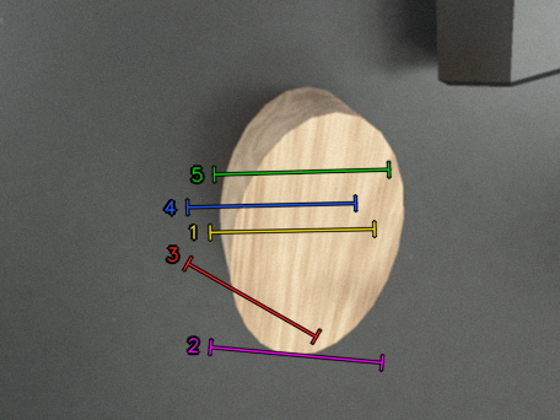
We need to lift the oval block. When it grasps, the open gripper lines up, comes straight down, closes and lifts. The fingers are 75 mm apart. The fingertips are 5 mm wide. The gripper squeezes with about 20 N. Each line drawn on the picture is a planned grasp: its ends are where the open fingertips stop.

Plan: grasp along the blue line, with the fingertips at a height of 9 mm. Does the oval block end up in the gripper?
No
